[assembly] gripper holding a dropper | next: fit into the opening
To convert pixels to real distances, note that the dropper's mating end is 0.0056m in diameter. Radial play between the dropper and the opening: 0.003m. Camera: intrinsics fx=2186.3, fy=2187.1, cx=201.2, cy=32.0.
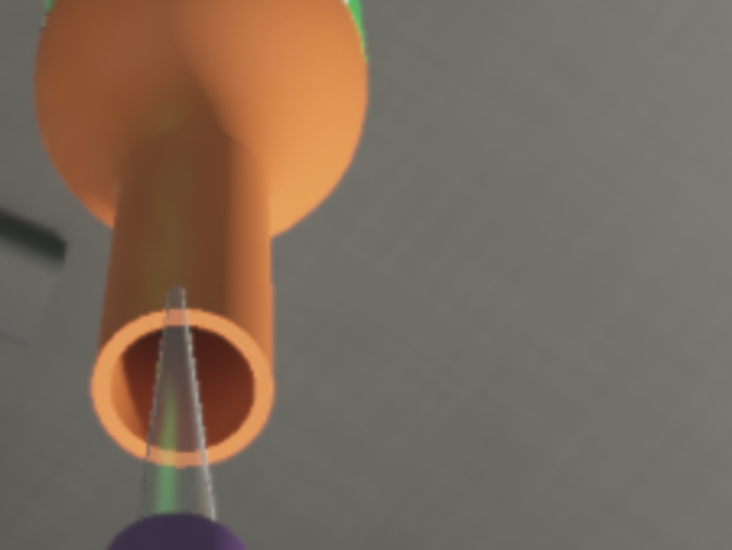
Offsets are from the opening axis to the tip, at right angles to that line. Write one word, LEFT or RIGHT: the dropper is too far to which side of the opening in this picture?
LEFT

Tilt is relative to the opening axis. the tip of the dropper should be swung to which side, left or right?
right

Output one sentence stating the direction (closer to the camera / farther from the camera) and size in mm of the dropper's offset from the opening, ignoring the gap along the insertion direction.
The dropper is 11 mm closer to the camera.

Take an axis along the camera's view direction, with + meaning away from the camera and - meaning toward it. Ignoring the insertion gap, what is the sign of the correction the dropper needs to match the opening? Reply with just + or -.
+

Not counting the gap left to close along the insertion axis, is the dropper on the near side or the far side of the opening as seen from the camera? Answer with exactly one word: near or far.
near
